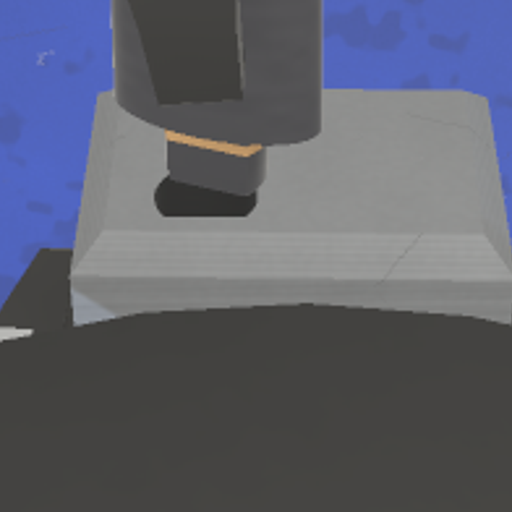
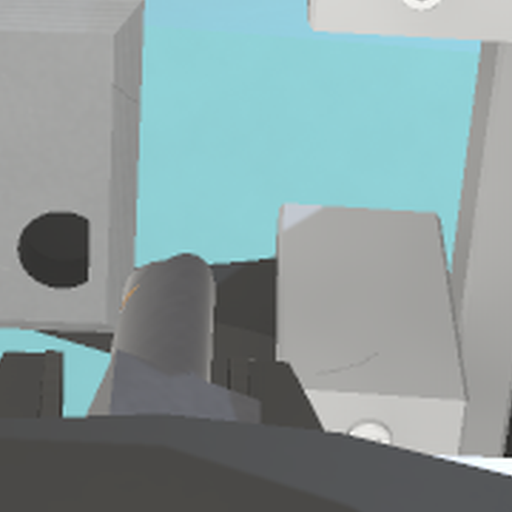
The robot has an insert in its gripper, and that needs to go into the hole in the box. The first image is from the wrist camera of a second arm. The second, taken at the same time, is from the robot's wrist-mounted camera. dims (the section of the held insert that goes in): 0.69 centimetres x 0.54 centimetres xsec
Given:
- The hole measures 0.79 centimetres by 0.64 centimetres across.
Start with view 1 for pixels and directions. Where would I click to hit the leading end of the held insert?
x=217, y=172
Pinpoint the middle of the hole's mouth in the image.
x=205, y=196
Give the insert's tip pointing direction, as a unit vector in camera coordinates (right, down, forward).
[-0.01, 0.80, 0.60]
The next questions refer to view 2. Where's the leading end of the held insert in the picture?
x=164, y=294
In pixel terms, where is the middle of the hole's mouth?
x=61, y=250
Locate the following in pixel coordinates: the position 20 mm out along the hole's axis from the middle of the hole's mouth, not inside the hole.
x=48, y=372
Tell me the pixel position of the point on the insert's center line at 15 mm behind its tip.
x=157, y=393
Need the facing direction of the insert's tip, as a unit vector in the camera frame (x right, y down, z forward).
[0.07, -0.48, 0.87]
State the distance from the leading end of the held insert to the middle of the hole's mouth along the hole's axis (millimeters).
9 mm
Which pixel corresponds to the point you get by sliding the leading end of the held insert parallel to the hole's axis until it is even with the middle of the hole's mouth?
x=164, y=241
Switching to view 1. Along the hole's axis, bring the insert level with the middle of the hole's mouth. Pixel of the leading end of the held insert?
x=219, y=276
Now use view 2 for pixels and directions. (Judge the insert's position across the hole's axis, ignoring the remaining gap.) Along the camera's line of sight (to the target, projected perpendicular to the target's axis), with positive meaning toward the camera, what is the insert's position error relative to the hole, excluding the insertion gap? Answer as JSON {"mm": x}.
{"mm": 1}
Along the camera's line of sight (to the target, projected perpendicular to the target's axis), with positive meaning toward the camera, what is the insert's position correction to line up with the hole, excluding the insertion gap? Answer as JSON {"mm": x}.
{"mm": -1}
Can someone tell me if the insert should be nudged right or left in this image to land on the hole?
It should be nudged left.
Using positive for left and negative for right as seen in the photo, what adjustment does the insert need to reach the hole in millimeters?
+9 mm
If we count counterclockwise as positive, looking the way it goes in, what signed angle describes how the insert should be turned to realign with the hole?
20°
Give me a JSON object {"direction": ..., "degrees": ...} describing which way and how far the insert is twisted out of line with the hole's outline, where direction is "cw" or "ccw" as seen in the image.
{"direction": "cw", "degrees": 20}
